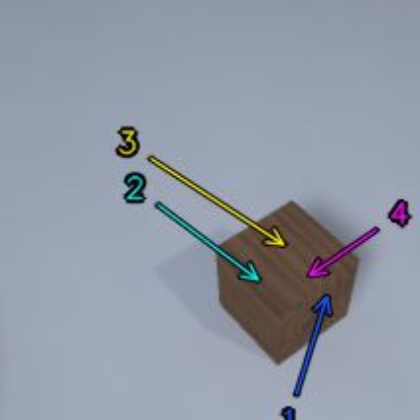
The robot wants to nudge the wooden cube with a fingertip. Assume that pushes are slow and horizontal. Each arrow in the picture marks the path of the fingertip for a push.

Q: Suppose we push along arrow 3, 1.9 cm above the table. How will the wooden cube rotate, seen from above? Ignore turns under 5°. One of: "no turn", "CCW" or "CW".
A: CW
